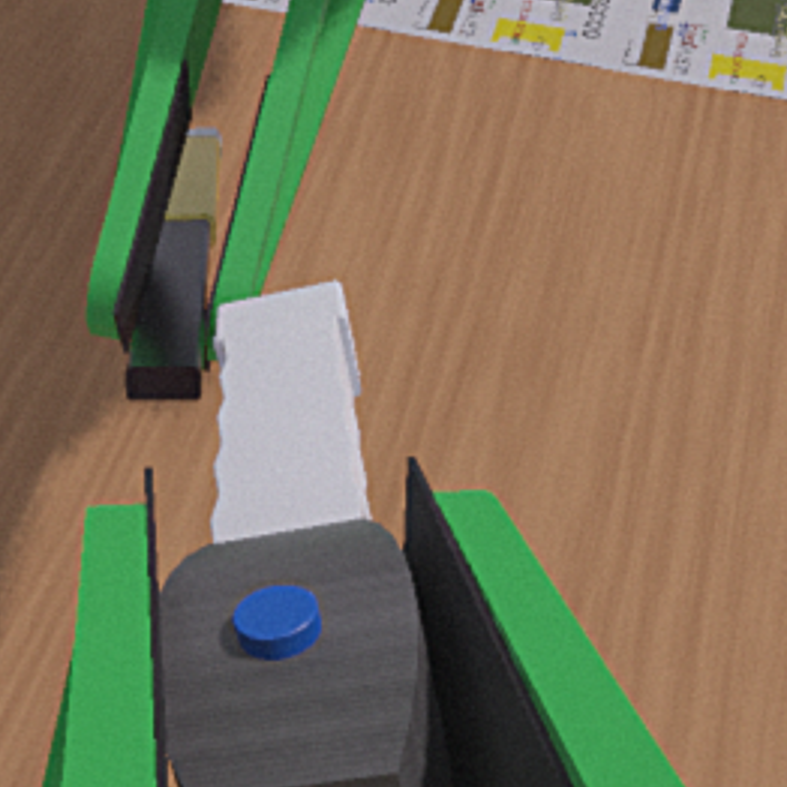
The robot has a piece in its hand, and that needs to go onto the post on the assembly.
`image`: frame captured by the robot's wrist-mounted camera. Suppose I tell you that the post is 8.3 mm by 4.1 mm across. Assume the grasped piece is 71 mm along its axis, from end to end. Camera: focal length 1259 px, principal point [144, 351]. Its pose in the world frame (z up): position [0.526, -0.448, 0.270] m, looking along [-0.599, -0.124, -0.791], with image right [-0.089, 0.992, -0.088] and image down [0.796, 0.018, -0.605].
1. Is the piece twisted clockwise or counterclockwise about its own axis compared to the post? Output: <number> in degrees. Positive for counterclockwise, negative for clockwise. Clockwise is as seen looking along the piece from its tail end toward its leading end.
12
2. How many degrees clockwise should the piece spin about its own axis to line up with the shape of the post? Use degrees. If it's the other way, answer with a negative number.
12
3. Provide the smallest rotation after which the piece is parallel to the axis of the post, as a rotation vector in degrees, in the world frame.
[0, -3, 1]
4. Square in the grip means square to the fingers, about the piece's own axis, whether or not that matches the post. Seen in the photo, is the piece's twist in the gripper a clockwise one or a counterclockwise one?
It's a counterclockwise twist.
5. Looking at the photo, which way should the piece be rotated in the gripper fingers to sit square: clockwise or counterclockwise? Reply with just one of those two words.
clockwise
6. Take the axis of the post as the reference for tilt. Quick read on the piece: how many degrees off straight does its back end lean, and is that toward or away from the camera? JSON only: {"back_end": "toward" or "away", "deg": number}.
{"back_end": "away", "deg": 3}
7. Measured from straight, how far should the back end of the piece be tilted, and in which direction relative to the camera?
3°, toward the camera
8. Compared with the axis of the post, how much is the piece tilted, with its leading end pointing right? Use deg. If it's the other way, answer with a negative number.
1
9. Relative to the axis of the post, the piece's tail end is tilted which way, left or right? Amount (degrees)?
left, 1°
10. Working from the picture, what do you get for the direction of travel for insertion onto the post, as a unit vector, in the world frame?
[-0.86, -0.05, -0.52]
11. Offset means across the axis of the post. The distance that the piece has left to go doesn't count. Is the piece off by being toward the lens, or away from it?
Toward the lens, 7 mm.
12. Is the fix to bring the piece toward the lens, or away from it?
Away from the lens, 7 mm.
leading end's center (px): [286, 330]
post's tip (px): [163, 384]
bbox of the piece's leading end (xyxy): [216, 279, 356, 378]
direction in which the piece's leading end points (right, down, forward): [0.08, -0.42, 0.90]
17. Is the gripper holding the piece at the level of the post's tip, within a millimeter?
yes
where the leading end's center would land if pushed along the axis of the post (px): [286, 328]
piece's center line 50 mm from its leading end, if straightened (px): [313, 590]
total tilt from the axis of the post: 3°
